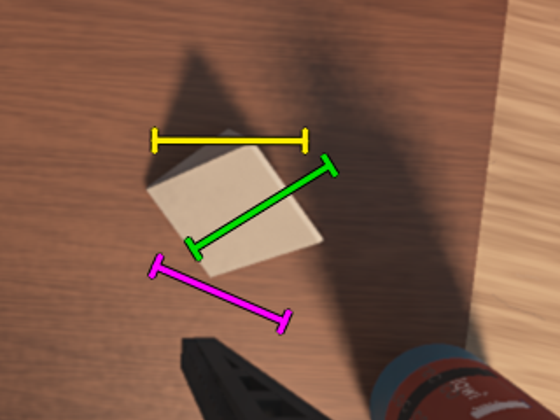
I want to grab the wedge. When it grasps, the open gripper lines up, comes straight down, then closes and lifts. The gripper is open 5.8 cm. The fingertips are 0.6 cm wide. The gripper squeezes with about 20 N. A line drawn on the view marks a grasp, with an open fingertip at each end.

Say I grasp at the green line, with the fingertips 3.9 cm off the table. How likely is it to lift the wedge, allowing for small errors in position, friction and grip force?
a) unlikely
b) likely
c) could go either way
a
